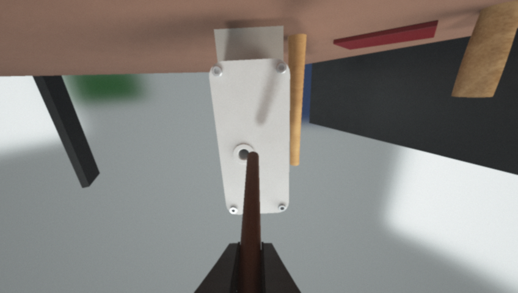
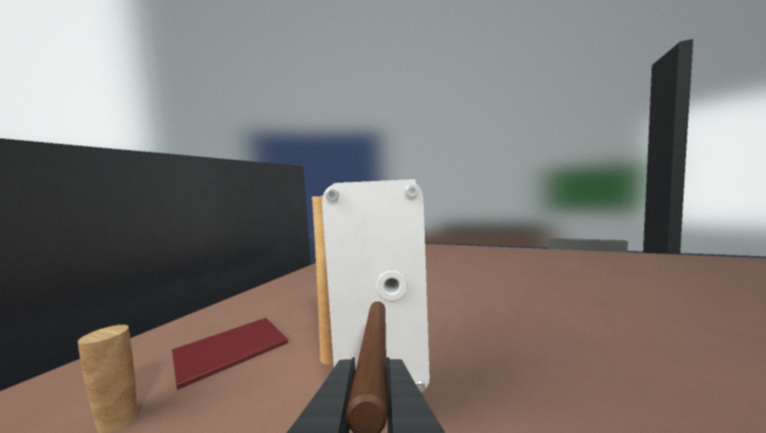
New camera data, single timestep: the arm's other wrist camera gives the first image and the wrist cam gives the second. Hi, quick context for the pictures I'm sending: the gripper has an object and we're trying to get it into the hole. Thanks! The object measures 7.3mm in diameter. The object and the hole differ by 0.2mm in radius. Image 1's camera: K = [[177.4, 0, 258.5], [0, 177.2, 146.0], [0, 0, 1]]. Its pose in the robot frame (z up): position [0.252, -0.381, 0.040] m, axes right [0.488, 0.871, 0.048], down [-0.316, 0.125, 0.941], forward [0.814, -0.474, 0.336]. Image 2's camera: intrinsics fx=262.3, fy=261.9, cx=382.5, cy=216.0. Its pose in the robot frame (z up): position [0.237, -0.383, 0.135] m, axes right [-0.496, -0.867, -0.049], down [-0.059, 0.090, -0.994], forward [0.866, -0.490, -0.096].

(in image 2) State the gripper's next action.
Tilt the object's back end 10.8° farther from the camera, pivoting on its tip. Move the object 6.9 mm right and 5.0 mm closer to the camera. Then guide it straight in.

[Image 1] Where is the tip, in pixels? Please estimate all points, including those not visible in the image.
(253, 155)

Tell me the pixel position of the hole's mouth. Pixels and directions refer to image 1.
(243, 154)

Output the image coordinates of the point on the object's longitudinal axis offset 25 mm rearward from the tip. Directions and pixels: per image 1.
(252, 183)

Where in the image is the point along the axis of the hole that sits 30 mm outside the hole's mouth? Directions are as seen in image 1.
(240, 175)

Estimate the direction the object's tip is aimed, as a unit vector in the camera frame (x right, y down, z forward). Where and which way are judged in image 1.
[-0.01, -0.51, 0.86]

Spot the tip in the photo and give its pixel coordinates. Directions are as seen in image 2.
(377, 308)

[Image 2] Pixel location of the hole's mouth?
(391, 286)

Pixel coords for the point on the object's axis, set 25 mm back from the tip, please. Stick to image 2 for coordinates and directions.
(375, 327)

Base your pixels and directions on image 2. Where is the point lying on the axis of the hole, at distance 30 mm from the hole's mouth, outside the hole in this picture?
(394, 314)

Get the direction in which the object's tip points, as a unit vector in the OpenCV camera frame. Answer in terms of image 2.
[0.01, 0.09, 1.00]

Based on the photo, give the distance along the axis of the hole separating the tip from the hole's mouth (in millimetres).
14.7

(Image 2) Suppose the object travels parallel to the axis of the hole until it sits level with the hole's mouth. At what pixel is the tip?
(378, 295)

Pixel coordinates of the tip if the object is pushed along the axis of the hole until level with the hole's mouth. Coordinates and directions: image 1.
(253, 147)

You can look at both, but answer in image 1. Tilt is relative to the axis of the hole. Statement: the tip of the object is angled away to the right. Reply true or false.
false

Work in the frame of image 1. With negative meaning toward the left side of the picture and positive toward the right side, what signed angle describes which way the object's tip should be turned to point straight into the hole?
+1.7°

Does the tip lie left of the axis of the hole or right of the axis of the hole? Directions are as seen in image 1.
right

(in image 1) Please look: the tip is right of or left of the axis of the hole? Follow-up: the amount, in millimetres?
6.1 mm right
